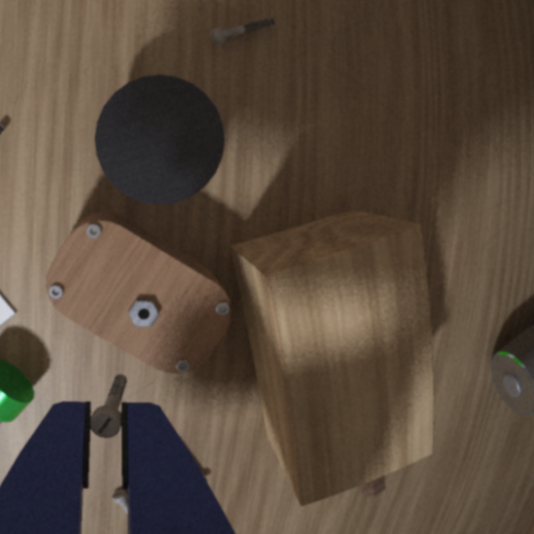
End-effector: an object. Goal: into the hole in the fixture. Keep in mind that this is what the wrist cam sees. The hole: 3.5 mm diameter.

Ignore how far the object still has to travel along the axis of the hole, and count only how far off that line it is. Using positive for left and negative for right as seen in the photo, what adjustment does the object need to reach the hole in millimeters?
-6.0 mm
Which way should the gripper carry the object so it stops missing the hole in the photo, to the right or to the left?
It should carry it to the right.
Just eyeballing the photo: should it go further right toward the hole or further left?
It should go further right.
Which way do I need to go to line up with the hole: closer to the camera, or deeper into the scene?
Closer to the camera.
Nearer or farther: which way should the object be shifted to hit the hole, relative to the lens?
Nearer
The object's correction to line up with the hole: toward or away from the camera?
Toward
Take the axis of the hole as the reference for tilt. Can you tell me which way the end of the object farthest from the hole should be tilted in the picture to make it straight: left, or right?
Right
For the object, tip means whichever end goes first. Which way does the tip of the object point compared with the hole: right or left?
Right
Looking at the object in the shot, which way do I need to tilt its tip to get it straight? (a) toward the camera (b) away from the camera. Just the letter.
a
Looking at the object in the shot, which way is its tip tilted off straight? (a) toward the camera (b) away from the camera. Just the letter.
b
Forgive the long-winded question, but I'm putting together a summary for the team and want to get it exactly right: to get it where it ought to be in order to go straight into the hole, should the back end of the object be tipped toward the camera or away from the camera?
Away
